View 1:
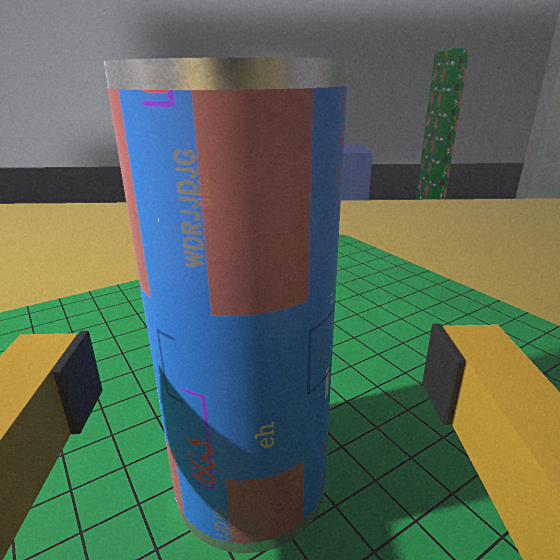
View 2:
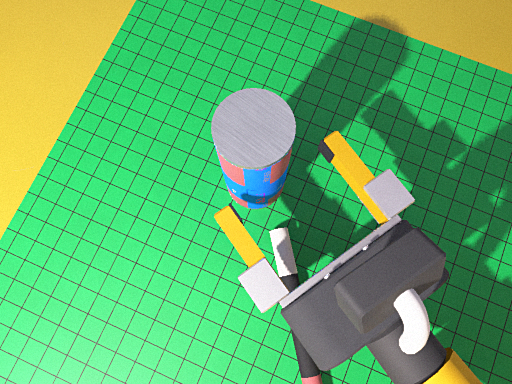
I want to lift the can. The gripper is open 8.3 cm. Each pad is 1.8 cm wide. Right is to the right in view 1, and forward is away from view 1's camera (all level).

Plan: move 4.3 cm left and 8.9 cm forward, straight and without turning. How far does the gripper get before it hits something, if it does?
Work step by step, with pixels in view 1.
Path of the gripper's tip: (262, 357) to (172, 236)
Height above the table: 6.7 cm to 6.7 cm
After 5.8 cm, a finger hits the can at (334, 291).
Answer: About 5.8 cm
